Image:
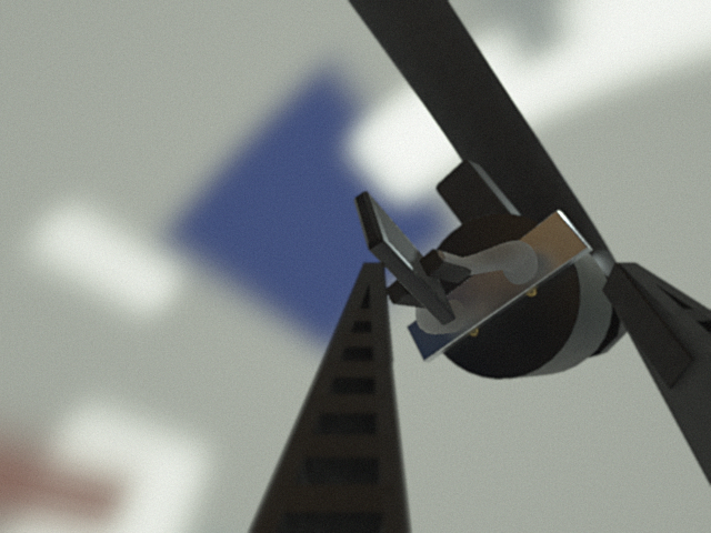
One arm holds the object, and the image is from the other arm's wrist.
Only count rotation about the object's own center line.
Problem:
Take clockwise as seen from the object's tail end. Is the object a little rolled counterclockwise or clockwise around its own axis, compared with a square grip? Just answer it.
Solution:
clockwise

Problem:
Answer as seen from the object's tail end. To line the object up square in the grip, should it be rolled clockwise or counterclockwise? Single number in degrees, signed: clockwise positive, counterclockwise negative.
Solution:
-3.3

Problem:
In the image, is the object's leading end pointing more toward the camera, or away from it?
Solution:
toward

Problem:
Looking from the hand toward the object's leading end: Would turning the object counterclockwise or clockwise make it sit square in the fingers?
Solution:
counterclockwise
